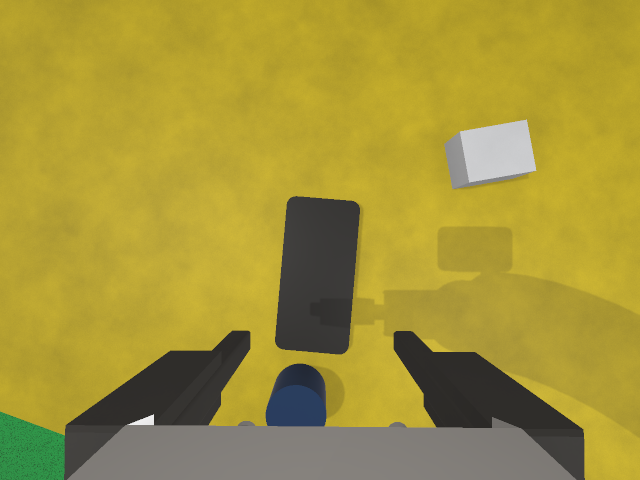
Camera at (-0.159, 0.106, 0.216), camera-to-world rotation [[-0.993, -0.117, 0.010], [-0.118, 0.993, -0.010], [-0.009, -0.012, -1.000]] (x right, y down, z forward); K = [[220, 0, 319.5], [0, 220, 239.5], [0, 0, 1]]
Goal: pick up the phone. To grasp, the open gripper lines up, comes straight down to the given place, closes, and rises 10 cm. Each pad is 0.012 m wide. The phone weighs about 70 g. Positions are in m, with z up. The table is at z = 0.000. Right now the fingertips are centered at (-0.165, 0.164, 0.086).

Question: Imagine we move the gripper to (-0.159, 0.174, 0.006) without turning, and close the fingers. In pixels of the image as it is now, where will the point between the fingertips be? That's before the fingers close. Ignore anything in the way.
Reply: (313, 313)

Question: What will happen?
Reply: It's held firmly, and lifts cleanly.

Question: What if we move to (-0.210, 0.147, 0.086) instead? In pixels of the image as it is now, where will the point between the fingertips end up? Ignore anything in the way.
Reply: (401, 322)

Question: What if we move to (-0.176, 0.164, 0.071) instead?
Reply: (338, 332)

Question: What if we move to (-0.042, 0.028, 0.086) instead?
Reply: (143, 90)

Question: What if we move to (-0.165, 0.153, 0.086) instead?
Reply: (324, 322)
